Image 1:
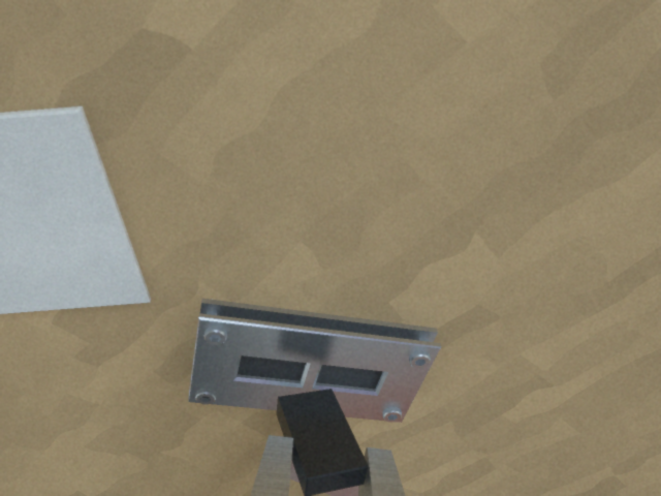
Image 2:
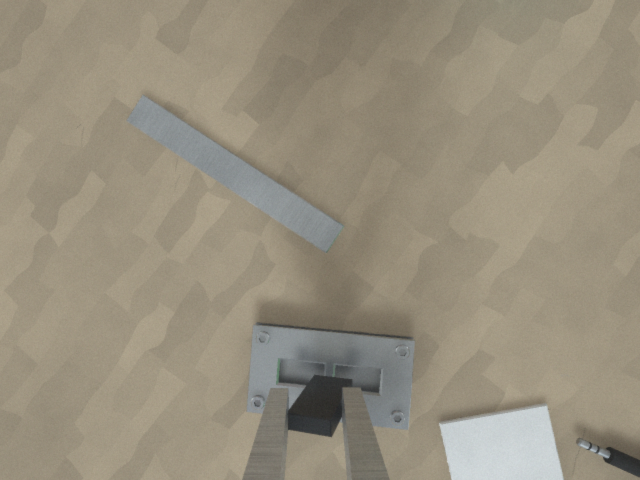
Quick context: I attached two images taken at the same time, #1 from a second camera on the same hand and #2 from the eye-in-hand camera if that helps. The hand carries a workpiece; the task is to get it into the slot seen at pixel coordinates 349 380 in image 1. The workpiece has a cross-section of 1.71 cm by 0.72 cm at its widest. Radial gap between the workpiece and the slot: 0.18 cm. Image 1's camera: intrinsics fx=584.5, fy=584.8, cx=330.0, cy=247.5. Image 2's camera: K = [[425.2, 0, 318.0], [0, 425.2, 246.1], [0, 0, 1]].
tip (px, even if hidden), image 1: (303, 400)
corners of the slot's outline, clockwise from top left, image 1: (322, 366), (385, 373), (375, 393), (315, 387)
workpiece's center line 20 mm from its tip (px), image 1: (324, 450)
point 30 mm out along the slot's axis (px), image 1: (357, 466)
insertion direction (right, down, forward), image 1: [-0.05, -0.64, 0.77]
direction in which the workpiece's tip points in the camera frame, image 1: [-0.32, -0.48, 0.82]
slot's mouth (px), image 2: (301, 373)
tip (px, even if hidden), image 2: (333, 384)
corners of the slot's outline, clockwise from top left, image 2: (279, 359), (324, 364), (322, 388), (278, 383)
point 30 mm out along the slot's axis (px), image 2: (291, 396)
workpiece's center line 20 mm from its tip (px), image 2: (318, 409)
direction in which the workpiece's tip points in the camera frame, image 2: [0.33, -0.18, 0.93]
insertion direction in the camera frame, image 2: [0.09, 0.00, 1.00]
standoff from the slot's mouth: 10 mm
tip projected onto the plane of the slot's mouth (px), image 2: (334, 377)
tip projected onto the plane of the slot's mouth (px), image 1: (303, 375)
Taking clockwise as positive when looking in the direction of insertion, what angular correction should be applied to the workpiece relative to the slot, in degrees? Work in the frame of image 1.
5°
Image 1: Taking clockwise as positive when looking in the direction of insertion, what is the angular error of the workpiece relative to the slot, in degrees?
-5°
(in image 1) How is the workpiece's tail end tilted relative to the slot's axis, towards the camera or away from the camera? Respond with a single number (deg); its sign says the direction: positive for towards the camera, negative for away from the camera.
8
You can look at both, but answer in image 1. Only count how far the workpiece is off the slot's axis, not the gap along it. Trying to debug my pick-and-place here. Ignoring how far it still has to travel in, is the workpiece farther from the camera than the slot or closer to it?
Closer
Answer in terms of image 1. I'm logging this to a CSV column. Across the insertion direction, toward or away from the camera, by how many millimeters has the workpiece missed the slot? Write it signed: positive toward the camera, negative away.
4
